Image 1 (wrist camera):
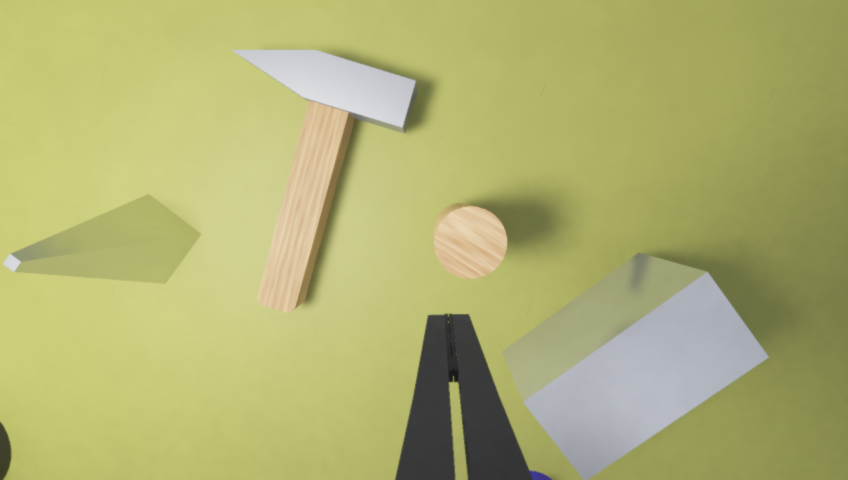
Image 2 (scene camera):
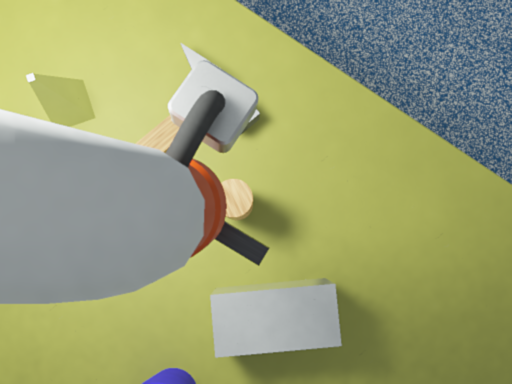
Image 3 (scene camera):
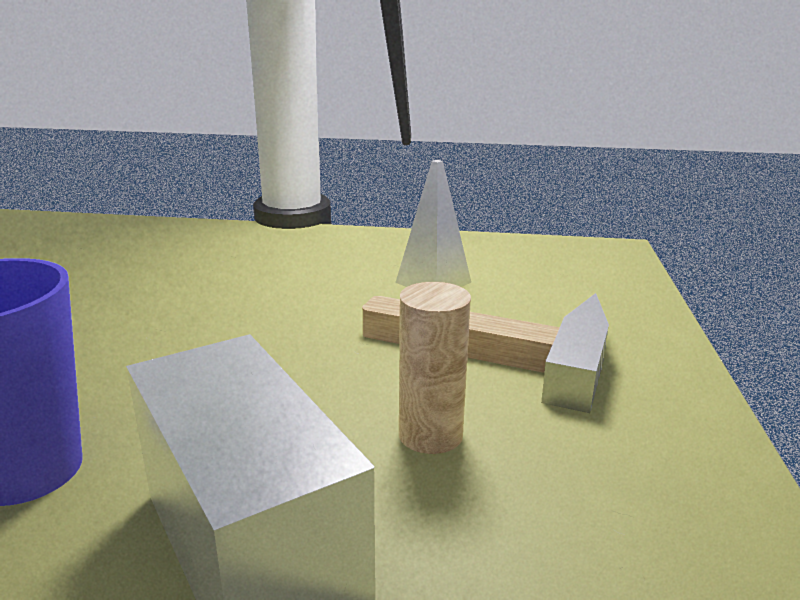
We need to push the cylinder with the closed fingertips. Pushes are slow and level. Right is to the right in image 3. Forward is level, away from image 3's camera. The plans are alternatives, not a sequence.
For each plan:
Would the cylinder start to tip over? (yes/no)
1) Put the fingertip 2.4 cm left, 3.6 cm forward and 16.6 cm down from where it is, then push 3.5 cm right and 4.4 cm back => no
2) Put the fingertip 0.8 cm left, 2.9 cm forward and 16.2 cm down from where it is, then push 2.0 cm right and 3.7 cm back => no
